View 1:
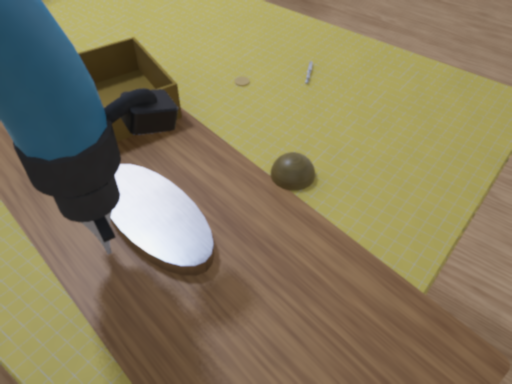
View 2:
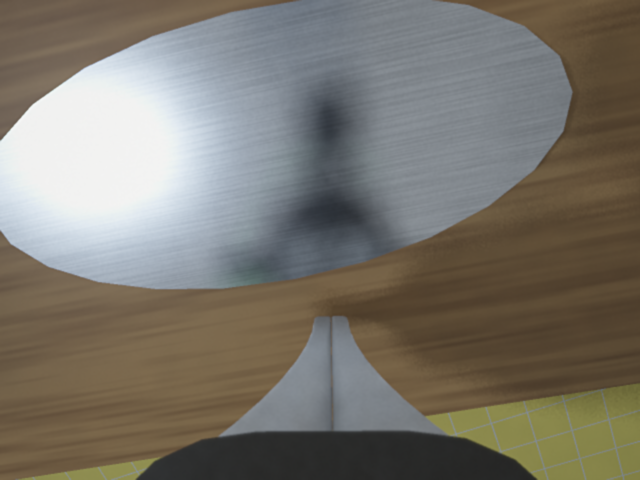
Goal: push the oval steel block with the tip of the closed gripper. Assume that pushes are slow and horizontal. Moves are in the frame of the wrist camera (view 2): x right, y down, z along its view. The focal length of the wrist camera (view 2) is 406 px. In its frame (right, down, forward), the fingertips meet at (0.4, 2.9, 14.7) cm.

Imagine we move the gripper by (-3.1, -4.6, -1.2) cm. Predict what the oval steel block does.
It slides, and turns clockwise by about 20° (seen from above).

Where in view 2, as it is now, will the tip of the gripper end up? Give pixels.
(239, 189)

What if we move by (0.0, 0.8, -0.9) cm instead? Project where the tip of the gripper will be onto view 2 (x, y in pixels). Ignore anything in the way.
(331, 349)

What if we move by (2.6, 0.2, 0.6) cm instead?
(398, 322)
